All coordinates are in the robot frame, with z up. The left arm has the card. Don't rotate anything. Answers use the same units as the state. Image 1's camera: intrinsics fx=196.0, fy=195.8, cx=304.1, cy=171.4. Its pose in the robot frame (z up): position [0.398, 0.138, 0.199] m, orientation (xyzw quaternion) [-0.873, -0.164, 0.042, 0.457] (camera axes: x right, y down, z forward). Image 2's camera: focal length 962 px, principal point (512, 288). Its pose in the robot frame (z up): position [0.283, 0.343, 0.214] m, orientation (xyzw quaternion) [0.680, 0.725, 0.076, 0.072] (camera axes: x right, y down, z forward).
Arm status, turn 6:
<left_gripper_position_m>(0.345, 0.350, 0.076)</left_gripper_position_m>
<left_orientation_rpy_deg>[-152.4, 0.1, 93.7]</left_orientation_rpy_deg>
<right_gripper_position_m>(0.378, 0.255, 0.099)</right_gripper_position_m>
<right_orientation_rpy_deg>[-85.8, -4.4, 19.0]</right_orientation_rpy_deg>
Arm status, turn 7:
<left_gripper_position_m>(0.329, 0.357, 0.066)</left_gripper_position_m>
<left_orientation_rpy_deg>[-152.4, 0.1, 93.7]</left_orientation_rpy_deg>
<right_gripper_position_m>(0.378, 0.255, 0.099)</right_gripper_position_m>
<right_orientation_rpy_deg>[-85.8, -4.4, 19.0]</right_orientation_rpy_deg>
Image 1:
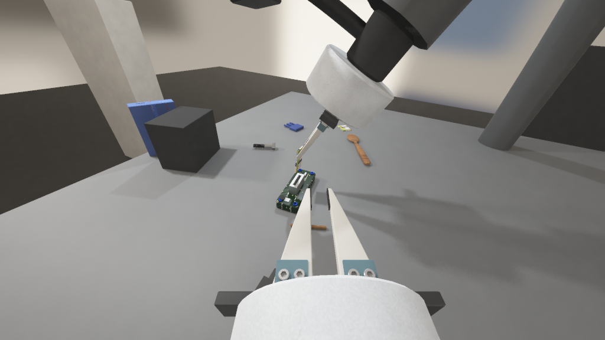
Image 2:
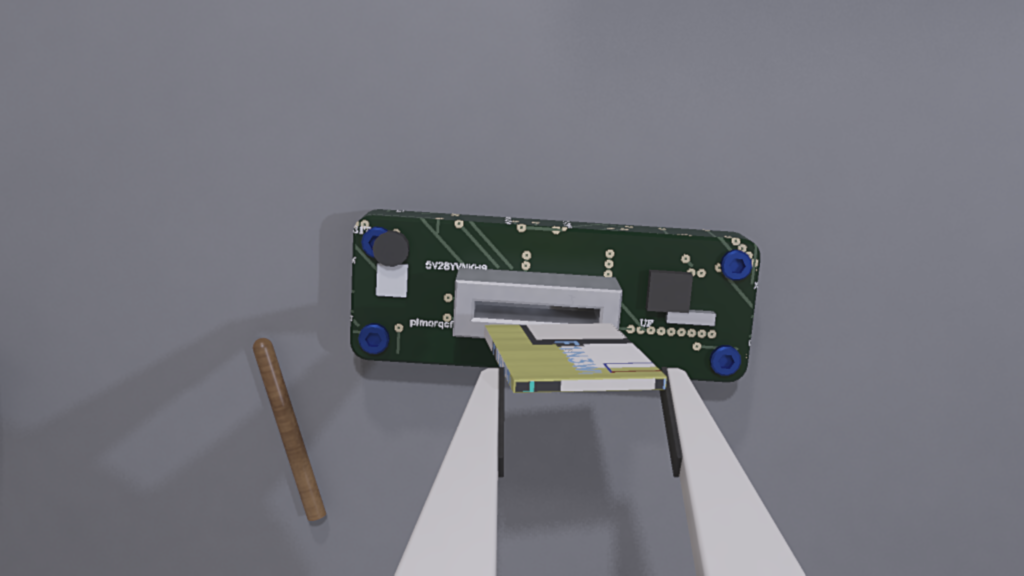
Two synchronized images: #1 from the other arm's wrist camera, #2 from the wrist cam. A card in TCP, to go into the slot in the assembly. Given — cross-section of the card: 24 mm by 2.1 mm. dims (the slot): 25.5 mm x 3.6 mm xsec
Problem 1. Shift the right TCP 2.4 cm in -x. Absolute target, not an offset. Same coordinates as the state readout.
(0.354, 0.255, 0.099)
